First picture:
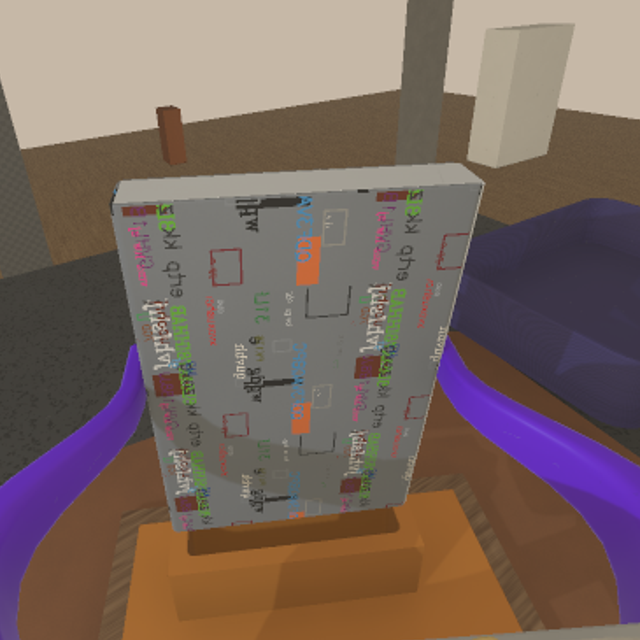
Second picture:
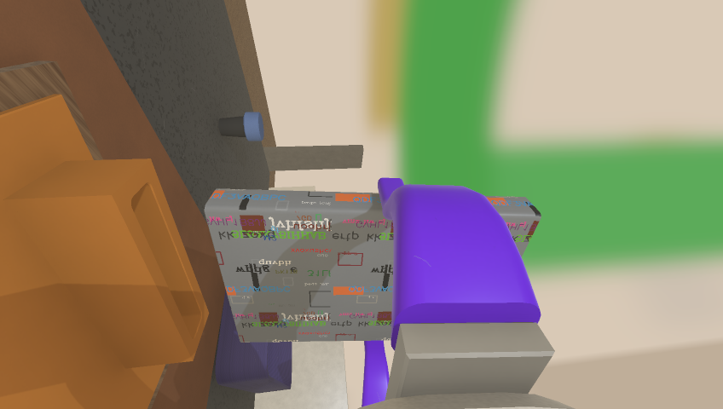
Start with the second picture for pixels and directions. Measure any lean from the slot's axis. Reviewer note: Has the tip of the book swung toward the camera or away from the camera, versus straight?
The tip has swung 2.0° away from the camera.
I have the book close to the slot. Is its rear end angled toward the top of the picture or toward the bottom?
Bottom
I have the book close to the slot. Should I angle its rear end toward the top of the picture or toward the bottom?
Top
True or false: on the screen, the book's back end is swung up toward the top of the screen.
False
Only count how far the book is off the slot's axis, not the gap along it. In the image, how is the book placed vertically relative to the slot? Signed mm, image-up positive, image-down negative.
-4 mm
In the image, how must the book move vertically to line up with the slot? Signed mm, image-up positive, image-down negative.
+4 mm
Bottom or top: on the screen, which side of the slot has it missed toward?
bottom
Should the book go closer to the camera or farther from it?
Farther
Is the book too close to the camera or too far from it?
Too close
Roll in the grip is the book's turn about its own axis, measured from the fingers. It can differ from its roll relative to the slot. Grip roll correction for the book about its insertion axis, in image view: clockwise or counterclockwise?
clockwise
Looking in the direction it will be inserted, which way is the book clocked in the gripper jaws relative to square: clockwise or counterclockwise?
Counterclockwise
